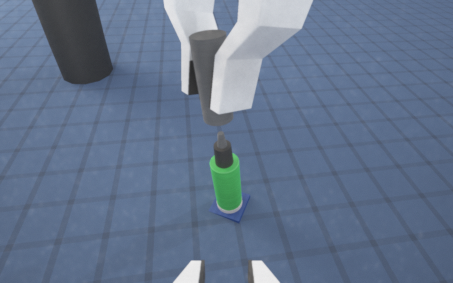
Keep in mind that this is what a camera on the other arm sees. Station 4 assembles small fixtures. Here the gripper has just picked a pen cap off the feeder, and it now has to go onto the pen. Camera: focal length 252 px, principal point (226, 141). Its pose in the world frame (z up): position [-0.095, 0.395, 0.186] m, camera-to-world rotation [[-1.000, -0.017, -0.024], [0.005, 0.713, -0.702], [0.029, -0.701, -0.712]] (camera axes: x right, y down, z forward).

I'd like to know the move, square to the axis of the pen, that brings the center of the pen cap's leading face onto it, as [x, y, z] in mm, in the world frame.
[-0.1, 0.4, 0.0]
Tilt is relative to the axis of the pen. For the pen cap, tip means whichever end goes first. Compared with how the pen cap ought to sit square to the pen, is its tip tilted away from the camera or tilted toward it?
Toward it
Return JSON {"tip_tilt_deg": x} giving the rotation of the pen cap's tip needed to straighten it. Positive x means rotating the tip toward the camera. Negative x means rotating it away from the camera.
{"tip_tilt_deg": -5}
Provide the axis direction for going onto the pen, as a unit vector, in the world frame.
[-0.11, 0.05, -0.99]
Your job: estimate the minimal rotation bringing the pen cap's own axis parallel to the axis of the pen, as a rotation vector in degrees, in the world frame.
[-5, 0, 1]
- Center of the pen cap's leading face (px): (218, 118)
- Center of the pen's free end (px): (220, 133)
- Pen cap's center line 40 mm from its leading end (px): (209, 49)
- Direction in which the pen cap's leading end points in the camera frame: [0.09, 0.79, 0.60]
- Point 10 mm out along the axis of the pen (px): (219, 120)
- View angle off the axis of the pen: 50°
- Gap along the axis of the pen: 12 mm
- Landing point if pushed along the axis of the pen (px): (220, 132)
